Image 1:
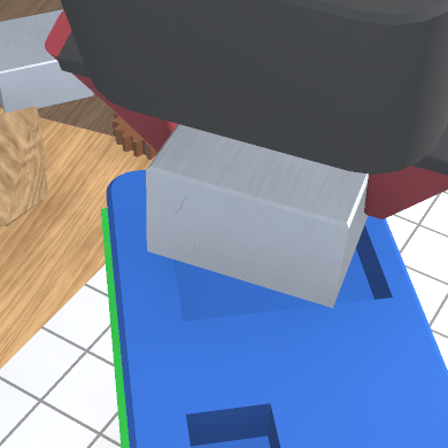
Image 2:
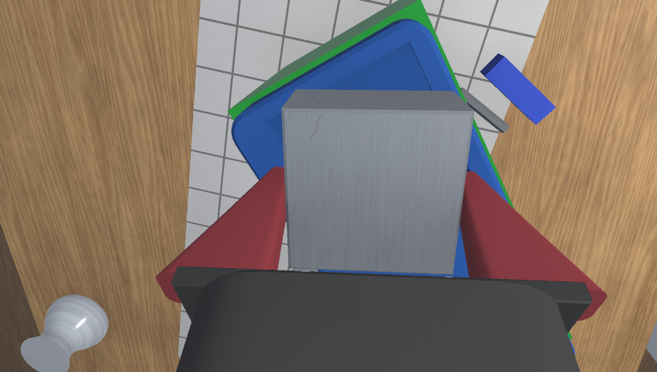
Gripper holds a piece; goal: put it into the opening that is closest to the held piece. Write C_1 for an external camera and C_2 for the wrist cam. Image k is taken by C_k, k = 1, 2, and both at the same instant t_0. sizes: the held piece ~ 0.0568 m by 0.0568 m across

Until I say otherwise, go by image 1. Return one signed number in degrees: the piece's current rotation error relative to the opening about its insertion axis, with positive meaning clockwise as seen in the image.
29
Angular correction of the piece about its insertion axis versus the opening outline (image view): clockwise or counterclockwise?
counterclockwise
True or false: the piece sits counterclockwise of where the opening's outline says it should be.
False.
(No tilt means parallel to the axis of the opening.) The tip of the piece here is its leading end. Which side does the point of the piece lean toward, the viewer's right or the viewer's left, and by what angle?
The viewer's left, 2°
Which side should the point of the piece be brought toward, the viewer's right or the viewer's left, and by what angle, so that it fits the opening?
The viewer's right, 2°
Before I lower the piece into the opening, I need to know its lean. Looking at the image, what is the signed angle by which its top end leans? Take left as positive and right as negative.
-2°
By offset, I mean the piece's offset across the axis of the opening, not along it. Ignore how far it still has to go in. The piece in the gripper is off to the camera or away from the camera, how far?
To the camera, 1.6 mm.
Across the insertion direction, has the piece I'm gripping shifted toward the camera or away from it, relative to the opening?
It has shifted toward the camera.
